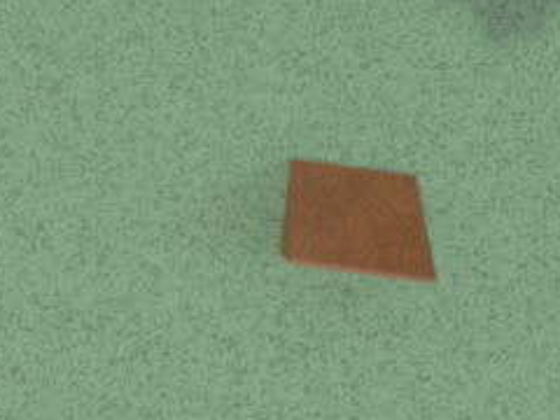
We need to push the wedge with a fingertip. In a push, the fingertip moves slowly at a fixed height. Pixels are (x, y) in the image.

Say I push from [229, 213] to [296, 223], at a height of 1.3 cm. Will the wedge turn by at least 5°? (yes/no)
no
